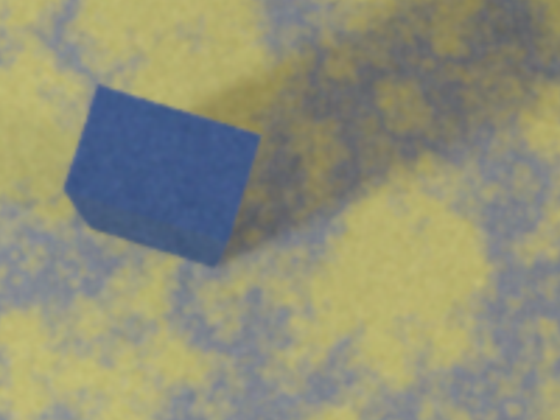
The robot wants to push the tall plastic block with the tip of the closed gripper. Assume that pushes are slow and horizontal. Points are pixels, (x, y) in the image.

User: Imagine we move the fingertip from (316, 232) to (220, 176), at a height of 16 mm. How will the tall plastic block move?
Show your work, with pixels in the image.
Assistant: In the image, it goes mostly left.
The center of mass is at (164, 188). Projected to the push's height, it's at (164, 200).
The push's line passes above the center of mass.
Pushing left, above the center of mass, turns it counterclockwise.
Answer: It slides, and turns counterclockwise by about 35° (seen from above).
